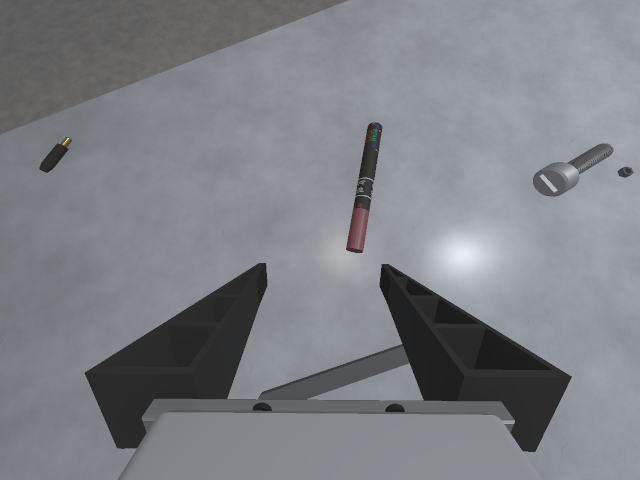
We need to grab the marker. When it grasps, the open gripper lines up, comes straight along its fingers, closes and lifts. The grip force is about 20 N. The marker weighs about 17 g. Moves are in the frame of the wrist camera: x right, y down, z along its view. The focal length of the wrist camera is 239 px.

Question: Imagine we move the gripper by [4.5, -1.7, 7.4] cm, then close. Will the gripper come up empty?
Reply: No

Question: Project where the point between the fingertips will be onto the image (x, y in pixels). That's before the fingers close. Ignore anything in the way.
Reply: [370, 245]

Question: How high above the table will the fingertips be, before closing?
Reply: 1.0 cm
